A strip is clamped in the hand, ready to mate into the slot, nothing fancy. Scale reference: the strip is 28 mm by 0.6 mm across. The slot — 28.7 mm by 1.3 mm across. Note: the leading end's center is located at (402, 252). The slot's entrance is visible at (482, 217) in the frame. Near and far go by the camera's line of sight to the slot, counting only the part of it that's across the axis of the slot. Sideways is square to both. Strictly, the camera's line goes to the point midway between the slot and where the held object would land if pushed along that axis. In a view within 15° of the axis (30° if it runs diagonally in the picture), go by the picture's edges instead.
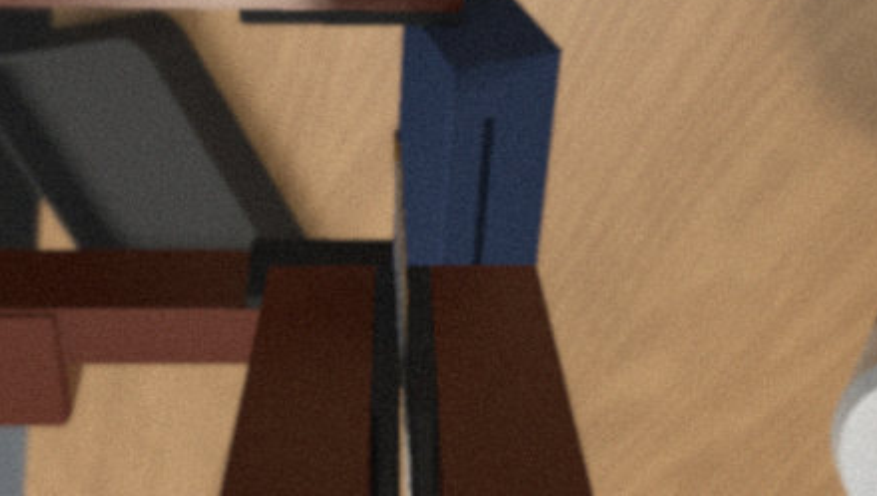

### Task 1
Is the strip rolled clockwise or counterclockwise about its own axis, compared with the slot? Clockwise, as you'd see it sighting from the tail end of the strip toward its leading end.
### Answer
counterclockwise
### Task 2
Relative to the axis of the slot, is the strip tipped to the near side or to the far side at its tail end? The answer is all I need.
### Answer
near side
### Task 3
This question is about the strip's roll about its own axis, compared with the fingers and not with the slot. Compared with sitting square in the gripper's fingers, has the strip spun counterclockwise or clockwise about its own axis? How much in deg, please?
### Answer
2° counterclockwise
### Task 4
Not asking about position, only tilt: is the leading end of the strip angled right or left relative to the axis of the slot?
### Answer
right
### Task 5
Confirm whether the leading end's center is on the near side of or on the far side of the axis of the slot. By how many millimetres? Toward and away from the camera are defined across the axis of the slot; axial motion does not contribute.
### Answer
13.1 mm to the near side
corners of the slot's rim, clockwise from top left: (485, 119), (496, 117), (479, 306), (470, 308)
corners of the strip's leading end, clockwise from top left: (393, 134), (400, 134), (411, 364), (405, 365)
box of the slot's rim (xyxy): [470, 117, 496, 308]
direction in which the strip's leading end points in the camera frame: [0.01, -0.24, 0.97]
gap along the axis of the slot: 11.3 mm
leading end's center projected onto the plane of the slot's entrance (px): (368, 191)
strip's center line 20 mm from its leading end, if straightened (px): (474, 381)
